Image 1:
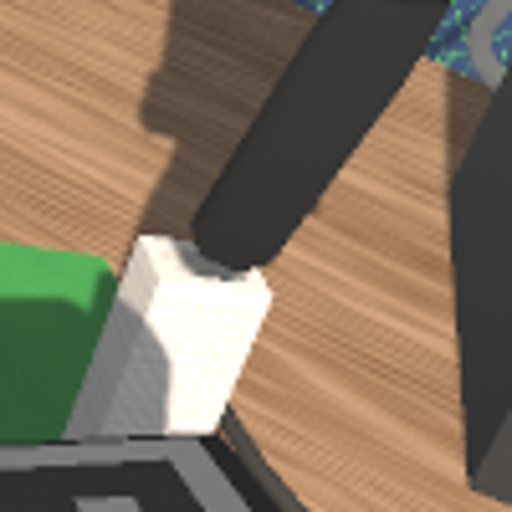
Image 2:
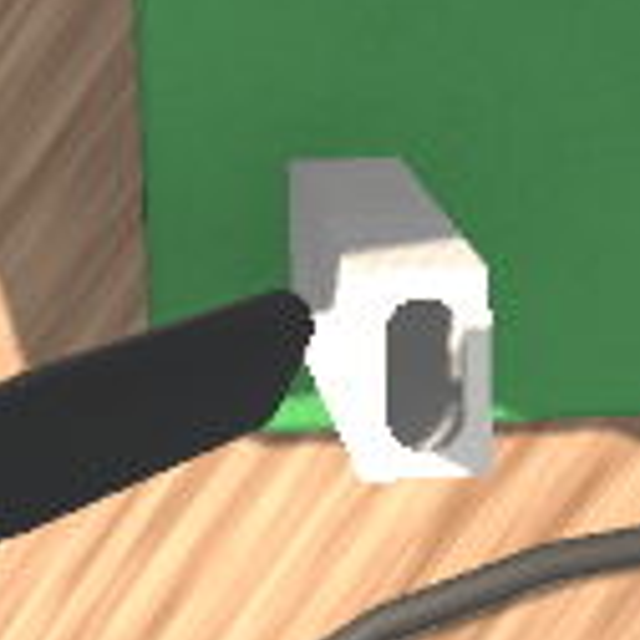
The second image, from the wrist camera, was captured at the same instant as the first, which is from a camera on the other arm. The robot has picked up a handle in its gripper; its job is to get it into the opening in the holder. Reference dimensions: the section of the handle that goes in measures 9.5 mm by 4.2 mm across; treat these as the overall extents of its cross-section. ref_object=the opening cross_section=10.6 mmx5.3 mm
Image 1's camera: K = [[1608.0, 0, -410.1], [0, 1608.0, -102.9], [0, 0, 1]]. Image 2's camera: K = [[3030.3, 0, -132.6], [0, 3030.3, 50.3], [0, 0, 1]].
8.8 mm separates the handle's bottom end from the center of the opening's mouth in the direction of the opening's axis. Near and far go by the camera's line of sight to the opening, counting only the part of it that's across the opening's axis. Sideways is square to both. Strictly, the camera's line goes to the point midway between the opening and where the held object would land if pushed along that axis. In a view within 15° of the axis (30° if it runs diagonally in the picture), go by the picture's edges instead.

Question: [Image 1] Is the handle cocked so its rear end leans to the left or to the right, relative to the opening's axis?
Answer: Right
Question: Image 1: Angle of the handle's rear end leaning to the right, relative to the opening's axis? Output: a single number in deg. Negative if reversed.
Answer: 6
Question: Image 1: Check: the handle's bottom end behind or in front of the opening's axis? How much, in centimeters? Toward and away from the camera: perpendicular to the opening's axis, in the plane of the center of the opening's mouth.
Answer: In front, 1.08 cm
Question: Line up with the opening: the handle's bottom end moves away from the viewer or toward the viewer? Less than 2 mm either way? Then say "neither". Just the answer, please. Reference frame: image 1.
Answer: Away
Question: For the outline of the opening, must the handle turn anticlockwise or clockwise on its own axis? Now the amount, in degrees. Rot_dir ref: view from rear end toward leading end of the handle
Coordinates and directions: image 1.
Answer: Anticlockwise, 26°
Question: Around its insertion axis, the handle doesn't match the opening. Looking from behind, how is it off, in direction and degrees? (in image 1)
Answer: Clockwise by 26°
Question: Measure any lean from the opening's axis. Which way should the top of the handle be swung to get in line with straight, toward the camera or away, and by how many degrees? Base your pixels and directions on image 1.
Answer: Away from the camera, 25°
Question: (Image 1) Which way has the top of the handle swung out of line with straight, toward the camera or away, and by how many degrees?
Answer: Toward the camera, 25°
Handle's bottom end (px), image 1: [221, 255]
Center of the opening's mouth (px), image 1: [205, 264]
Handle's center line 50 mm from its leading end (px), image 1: [394, 1]
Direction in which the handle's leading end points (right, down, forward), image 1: [-0.01, 0.63, 0.77]
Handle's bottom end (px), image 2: [284, 352]
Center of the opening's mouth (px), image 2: [424, 375]
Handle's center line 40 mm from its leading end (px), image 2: [31, 449]
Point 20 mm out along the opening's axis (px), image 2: [476, 460]
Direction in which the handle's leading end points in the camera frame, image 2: [0.45, -0.04, 0.89]
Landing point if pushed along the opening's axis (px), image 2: [270, 319]
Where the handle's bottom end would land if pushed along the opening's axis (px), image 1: [197, 315]
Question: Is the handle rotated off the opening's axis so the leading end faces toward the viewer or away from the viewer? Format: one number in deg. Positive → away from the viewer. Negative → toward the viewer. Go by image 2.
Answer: 18
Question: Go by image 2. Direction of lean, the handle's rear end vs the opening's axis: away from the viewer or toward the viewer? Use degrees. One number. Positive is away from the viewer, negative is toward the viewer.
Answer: -18
